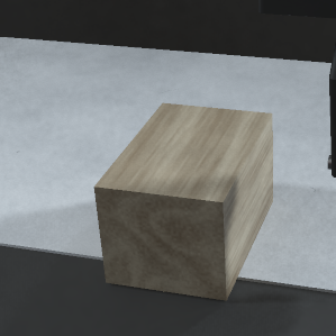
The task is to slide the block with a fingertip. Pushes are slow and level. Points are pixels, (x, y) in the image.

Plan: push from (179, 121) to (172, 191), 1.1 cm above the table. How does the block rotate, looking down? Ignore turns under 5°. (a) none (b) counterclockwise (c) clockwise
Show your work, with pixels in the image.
In the image, it goes mostly down.
The center of mass is at (192, 194). Projected to the push's height, it's at (193, 215).
The push's line passes left of the center of mass.
Pushing down, left of the center of mass, turns it counterclockwise.
Answer: b
